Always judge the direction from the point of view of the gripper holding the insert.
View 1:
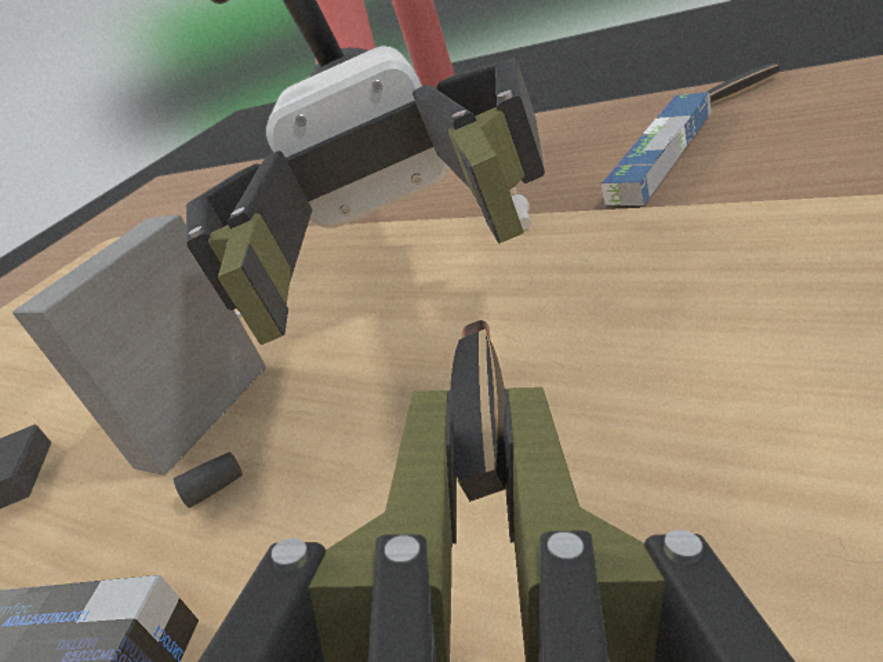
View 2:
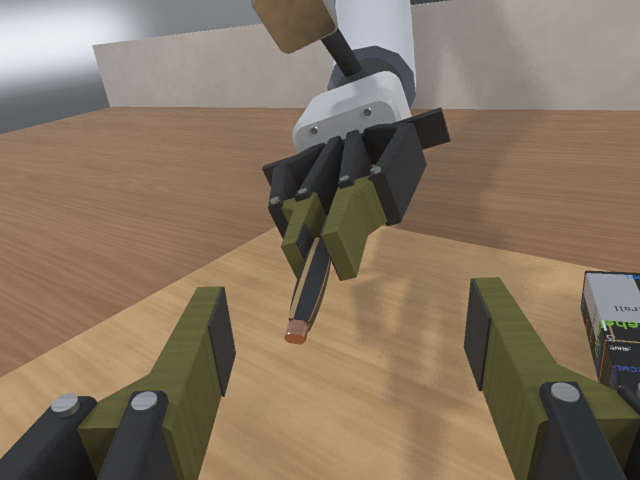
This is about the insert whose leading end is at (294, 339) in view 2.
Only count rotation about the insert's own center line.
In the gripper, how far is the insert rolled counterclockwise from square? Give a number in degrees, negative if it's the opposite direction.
+22
